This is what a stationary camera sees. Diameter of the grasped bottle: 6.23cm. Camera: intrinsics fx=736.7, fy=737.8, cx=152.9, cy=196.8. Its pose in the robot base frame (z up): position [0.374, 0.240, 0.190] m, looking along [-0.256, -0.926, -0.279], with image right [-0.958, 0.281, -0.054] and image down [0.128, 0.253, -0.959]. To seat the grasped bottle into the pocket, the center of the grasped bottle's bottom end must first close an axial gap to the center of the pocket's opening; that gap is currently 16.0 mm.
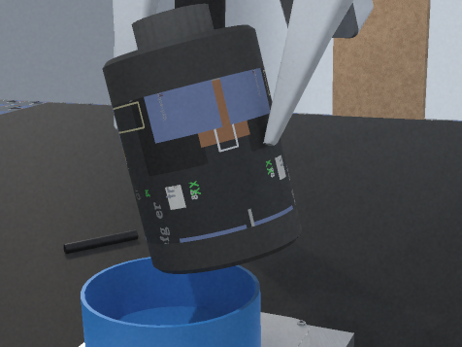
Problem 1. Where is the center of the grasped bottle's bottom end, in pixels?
[227, 250]
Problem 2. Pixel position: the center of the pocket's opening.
[169, 287]
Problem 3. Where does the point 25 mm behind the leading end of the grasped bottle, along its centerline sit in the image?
[213, 192]
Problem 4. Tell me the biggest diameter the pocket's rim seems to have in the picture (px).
171 px
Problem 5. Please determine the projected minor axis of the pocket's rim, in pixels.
68 px
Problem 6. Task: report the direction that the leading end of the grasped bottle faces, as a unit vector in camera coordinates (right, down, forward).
[0.24, 0.96, 0.12]
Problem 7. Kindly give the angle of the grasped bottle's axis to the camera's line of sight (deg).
78°
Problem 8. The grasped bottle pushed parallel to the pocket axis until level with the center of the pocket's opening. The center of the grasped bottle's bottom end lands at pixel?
[228, 286]
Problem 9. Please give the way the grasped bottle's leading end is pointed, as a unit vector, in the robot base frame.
[-0.14, 0.21, -0.97]
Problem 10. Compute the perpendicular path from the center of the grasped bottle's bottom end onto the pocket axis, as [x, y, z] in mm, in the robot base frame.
[22.5, -9.7, 0.0]
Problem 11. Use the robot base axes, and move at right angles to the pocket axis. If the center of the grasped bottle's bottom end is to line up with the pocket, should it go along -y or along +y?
-y
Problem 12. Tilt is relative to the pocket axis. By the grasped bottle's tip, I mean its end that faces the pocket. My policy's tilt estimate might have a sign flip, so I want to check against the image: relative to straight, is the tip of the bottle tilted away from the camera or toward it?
The tip is tilted toward the camera.
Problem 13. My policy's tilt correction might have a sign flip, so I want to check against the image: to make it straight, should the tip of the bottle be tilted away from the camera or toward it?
The tip should be tilted away from the camera.
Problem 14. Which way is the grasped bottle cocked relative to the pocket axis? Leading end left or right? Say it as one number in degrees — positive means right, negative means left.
12
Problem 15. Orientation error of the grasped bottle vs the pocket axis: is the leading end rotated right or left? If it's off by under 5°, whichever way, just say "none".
right
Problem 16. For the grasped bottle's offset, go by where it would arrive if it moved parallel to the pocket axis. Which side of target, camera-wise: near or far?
Near.
